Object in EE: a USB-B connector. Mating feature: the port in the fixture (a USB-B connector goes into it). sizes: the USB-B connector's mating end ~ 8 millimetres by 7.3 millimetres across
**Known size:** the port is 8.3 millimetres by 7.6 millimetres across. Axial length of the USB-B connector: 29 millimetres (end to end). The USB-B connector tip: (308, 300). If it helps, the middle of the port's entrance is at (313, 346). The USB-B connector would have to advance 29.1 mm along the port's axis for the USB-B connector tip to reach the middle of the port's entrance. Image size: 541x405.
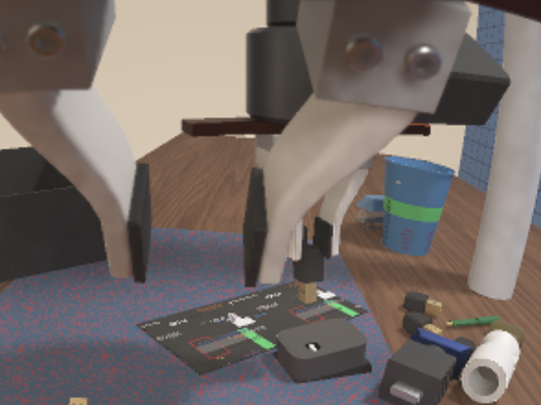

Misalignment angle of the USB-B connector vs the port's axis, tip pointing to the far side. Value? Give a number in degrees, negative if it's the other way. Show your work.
If it were straight, the USB-B connector would be seen about 63° from end-on
It's seen about 72° from end-on
Its back end leans 72 - 63 = 9° to the far side, so its tip points to the near side
So: -9
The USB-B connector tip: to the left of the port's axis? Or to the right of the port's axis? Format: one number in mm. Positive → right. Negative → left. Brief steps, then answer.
Tip at (308, 300), port at (313, 346)
Gap along the axis ≈ 29.1 mm
Pushed straight in, it lands at (306, 346)
Its miss has a component of 6.5 px left
Scale that way ≈ 1.77 px/mm
Offset = 6.5 / 1.77 = 3.7 mm
So: -3.7
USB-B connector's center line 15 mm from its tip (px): (308, 273)
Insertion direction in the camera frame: [0.07, 0.89, 0.45]
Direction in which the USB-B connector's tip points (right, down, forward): [0.06, 0.95, 0.30]
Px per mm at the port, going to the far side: 1.0
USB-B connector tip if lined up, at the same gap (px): (315, 300)
